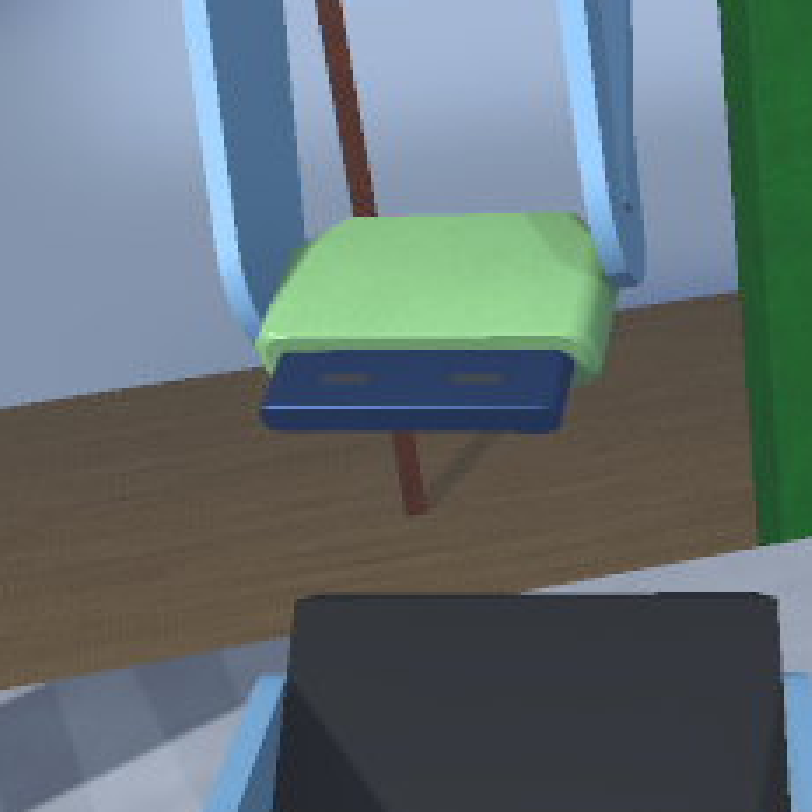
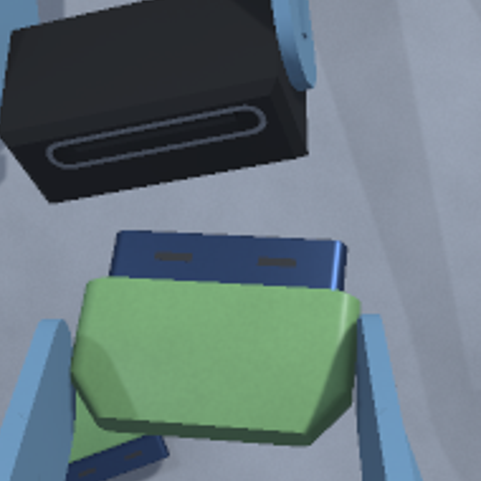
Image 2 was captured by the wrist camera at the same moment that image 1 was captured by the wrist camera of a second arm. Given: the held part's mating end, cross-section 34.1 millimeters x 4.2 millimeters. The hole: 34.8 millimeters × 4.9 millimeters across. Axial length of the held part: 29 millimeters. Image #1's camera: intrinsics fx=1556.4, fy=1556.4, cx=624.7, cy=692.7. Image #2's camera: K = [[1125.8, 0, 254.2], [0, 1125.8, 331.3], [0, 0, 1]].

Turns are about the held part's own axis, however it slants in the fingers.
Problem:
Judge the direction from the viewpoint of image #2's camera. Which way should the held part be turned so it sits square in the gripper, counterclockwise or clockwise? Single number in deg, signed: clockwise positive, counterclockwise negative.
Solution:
6
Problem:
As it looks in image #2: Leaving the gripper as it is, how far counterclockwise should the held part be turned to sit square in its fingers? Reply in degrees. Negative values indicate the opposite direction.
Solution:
-6
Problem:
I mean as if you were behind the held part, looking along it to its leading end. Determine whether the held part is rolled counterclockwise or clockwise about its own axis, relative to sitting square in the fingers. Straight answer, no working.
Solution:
counterclockwise
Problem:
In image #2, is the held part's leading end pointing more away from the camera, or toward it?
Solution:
away
